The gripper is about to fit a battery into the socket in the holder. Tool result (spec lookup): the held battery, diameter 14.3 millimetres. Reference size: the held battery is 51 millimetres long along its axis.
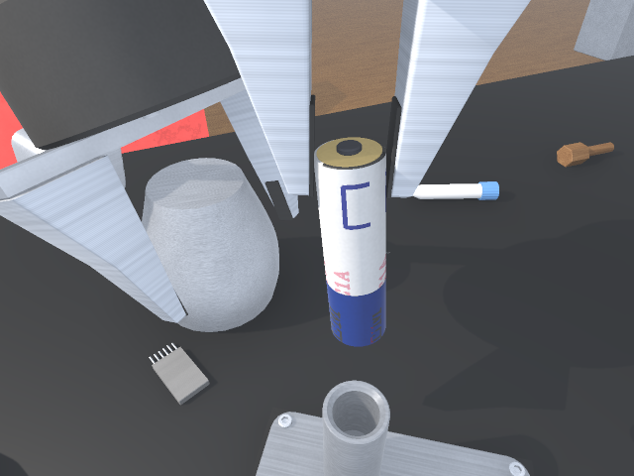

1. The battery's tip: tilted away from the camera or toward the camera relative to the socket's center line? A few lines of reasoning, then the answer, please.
Tip at (358, 326)
50 mm back along its center line: (349, 150)
If it were straight, that would be at (369, 156)
The difference has a component of 5.6 px away from the camera
At about 2.51 px/mm, that's 5.6 / 2.51 = 2.2 mm
Its tail end leans asin(2.2 / 50) = 3° that way, so its tip points toward the camera
Answer: Toward

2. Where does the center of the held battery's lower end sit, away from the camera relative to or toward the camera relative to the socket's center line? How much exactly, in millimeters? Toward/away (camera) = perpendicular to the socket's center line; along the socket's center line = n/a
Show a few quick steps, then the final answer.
Tip at (358, 326), socket at (356, 409)
Gap along the axis ≈ 39.8 mm
Pushed straight in, it lands at (352, 405)
Its miss has a component of 3.9 px away from the camera
Scale that way ≈ 2.91 px/mm
Offset = 3.9 / 2.91 = 1.3 mm
Answer: Away, 1.3 mm

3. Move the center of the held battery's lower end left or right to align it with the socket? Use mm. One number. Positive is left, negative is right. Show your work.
Tip at (358, 326), socket at (356, 409)
Gap along the axis ≈ 39.8 mm
Pushed straight in, it lands at (352, 405)
Its miss has a component of 3.6 px left
Scale that way ≈ 3.13 px/mm
Offset = 3.6 / 3.13 = 1.2 mm
Answer: -1.2

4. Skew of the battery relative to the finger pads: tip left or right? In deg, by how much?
Right, 6°

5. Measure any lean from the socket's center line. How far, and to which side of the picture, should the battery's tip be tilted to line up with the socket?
5° to the left

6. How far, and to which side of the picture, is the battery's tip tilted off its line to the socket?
5° to the right

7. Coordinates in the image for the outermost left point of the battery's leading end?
(331, 325)

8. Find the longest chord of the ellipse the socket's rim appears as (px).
49 px

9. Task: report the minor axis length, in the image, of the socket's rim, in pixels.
45 px

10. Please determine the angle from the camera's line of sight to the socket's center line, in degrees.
29°

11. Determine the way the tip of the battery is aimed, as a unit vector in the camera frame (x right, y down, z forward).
[0.09, 0.80, 0.59]

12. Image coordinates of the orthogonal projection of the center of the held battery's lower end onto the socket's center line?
(362, 330)
